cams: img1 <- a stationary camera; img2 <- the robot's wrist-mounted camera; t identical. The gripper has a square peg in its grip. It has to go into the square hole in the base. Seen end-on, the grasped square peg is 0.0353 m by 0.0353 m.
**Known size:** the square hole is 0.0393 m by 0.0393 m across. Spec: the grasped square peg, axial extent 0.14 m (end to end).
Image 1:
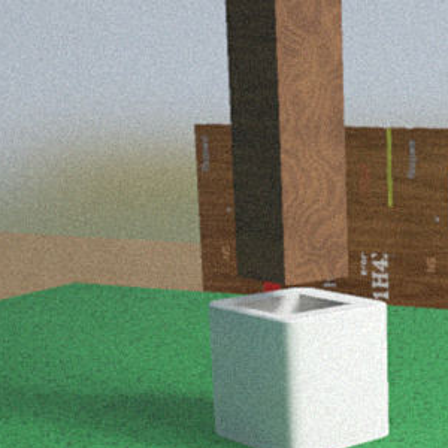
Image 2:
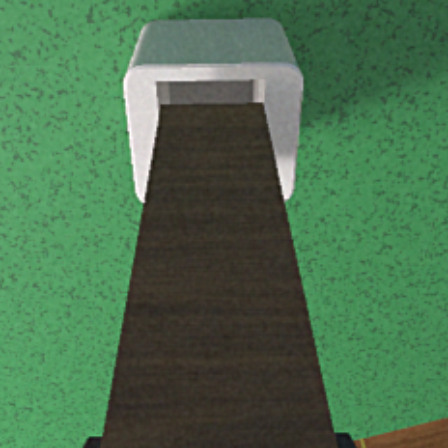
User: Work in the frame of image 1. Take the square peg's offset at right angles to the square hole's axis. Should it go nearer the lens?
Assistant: Yes

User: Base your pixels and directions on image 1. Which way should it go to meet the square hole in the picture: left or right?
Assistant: Left
